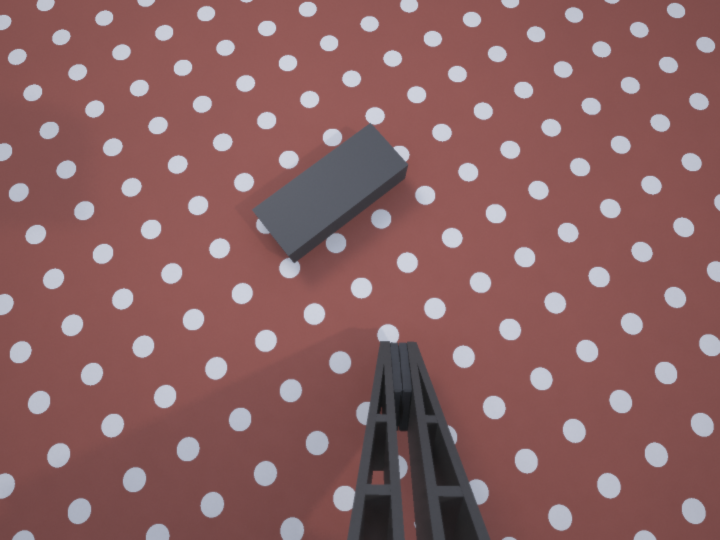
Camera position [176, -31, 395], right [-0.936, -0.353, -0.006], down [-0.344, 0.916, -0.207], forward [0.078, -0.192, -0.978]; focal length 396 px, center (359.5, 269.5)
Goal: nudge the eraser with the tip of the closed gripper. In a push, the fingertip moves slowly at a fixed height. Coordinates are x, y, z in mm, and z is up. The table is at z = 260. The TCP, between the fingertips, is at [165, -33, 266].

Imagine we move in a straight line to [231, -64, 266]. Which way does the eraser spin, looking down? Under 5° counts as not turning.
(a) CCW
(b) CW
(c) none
b
